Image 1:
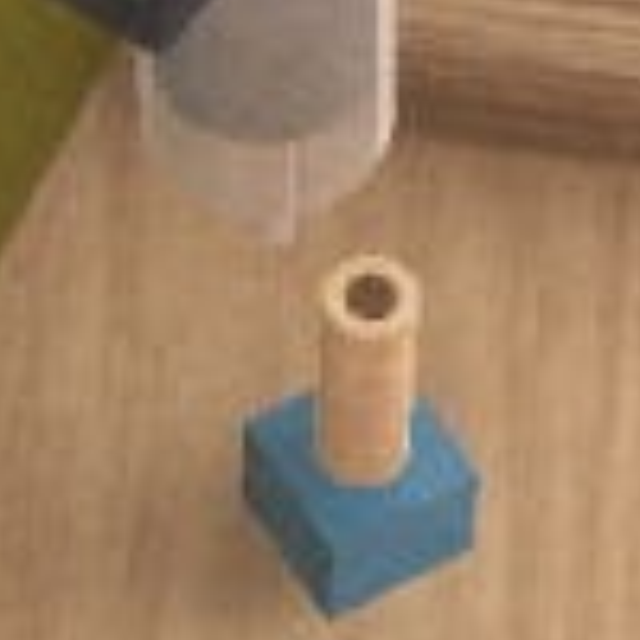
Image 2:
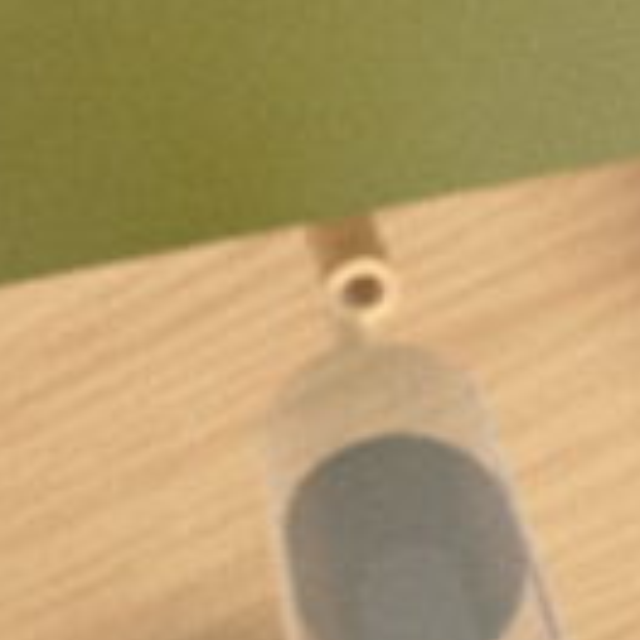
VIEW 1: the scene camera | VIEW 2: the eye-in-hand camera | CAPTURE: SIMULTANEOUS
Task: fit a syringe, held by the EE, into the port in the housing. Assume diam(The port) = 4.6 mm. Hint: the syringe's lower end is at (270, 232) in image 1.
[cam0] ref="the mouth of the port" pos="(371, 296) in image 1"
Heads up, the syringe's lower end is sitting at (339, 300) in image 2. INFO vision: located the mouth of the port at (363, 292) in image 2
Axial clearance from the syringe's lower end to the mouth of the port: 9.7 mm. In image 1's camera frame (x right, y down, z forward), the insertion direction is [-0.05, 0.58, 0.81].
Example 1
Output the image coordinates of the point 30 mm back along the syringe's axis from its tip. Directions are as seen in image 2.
(400, 547)

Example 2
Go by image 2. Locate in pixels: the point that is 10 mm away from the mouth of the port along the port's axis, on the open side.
(387, 358)

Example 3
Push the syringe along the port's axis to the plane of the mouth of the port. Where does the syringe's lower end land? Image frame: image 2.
(318, 238)

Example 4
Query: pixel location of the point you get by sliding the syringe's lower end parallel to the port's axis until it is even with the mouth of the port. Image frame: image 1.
(267, 298)

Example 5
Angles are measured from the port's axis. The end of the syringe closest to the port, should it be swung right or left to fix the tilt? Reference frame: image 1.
It should be swung left.

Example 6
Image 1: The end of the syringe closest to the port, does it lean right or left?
It leans right.

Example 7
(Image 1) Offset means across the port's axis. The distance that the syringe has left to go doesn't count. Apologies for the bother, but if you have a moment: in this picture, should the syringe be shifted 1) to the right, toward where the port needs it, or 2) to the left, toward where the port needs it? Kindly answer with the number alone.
1

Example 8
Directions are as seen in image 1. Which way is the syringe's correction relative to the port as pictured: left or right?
Right

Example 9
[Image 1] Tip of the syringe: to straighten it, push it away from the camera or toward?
Toward

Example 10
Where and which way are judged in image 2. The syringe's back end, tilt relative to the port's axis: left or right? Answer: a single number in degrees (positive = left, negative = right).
3

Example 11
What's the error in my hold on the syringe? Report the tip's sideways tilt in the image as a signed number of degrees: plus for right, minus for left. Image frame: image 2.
3°

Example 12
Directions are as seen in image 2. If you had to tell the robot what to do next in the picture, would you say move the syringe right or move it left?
I'd say move it right.

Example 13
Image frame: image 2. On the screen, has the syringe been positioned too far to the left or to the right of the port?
It has been positioned too far to the left.
